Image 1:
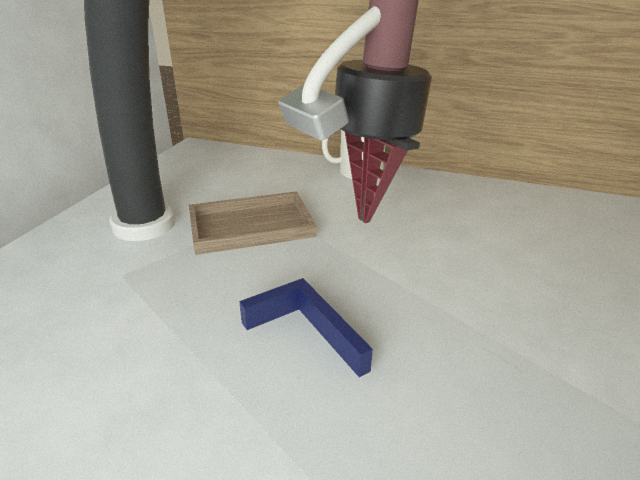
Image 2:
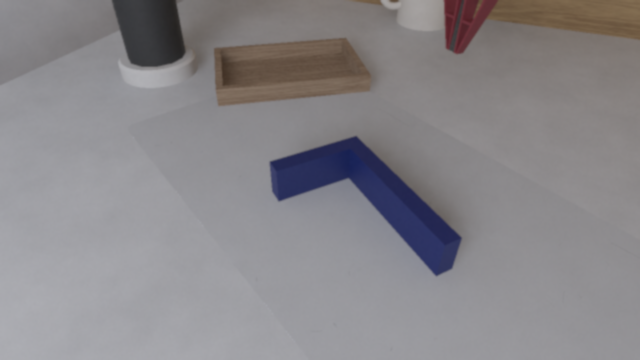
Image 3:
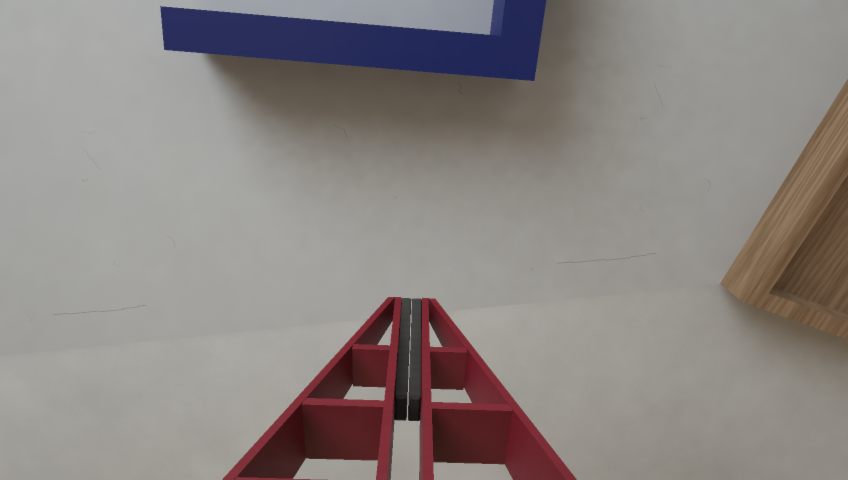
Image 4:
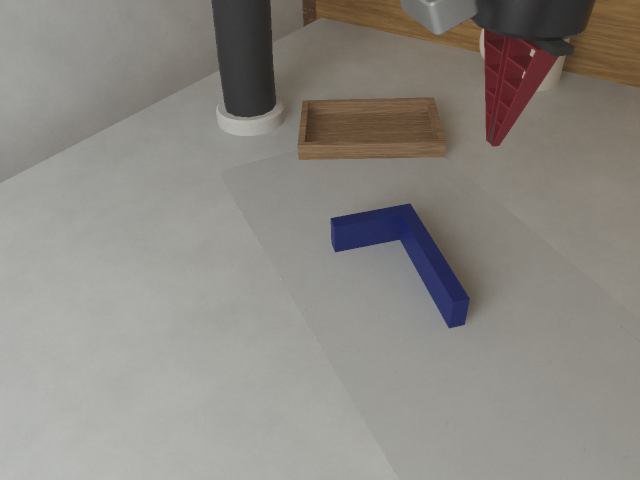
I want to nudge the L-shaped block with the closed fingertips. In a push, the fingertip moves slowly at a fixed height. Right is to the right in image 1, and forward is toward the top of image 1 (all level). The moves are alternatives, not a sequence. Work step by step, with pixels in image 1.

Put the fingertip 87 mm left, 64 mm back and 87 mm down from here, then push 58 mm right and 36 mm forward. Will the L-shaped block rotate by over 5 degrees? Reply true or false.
Center of mass: (308, 317)
Path: (279, 324) to (334, 301)
Looking along the push, its line passes 1 mm right of the center of mass.
That leaves almost no lever to turn it.
Answer: false

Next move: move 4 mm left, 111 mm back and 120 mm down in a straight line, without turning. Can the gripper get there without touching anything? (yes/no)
Path of the gripper's tip: (364, 220) to (361, 382)
Height above the table: 111 mm to -10 mm
After 129 mm, a finger hits the L-shaped block at (354, 330).
Answer: no

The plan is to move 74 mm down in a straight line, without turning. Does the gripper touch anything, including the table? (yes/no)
Path of the gripper's tip: (364, 220) to (360, 277)
Height above the table: 111 mm to 37 mm
Nothing is in the way.
Answer: no

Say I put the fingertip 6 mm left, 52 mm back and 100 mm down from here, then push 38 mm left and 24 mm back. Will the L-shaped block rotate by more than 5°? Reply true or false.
Center of mass: (308, 317)
Path: (356, 326) to (321, 342)
Looking along the push, its line passes 34 mm left of the center of mass.
Pushing on the left turns it clockwise.
Answer: true

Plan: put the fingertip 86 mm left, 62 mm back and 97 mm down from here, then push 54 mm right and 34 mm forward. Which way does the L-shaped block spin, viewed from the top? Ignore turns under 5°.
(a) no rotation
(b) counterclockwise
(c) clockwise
Center of mass: (308, 317)
Path: (281, 329) to (331, 308)
The line of the push goes through the center of mass.
That leaves almost no lever to turn it.
Answer: a

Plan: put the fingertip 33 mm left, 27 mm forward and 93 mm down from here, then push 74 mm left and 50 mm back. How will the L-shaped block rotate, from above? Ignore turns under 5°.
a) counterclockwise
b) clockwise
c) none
Center of mass: (308, 317)
Path: (329, 276) to (264, 302)
Looking along the push, its line passes 46 mm right of the center of mass.
Pushing on the right turns it counterclockwise.
Answer: a
